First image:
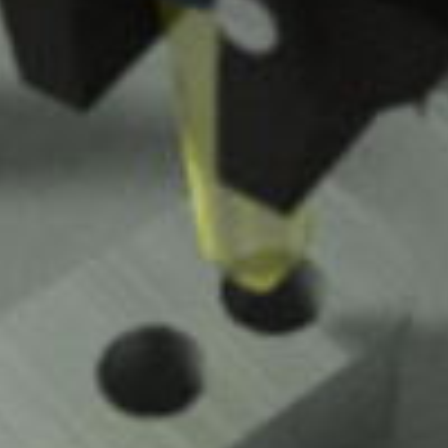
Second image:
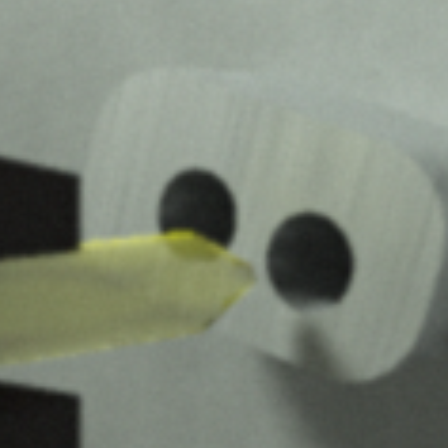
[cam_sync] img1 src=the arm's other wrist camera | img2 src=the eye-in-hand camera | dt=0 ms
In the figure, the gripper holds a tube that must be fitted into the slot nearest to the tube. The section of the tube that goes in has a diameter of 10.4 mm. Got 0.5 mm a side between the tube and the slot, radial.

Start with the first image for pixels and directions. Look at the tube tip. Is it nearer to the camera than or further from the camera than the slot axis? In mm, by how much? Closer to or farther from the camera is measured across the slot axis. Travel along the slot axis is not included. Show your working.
The first image: tip at (261, 280), slot at (273, 291)
The second image: tip at (246, 275), slot at (309, 262)
Let g be the gap along the axis, d the offset away from the first image's camera, and s the offset to the right in the first image
s ≈ -1.2 mm
In the first image it looks 1.0 mm out along the axis: 0.6 g + 0.8 d = 1.0
In the second image it looks 6.9 mm out along the axis: 0.51 g - 0.81 d - 0.29 s = 6.9
Solving: g = 6.8 mm, d = -3.8 mm
So: nearer, 3.8 mm
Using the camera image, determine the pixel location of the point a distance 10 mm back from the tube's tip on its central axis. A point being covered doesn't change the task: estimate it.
(255, 227)
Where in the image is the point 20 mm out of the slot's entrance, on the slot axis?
(278, 164)
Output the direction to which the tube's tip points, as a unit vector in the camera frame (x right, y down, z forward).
[0.07, 0.41, 0.91]
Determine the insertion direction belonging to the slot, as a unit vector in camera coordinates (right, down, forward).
[0.00, 0.52, 0.85]
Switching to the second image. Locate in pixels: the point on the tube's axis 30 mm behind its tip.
(35, 303)
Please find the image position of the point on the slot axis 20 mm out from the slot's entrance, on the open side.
(208, 280)
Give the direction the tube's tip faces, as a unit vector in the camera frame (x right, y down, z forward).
[0.73, -0.01, 0.69]
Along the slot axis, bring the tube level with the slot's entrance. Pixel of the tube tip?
(279, 269)
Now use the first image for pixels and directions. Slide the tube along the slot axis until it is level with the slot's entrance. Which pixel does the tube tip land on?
(260, 320)
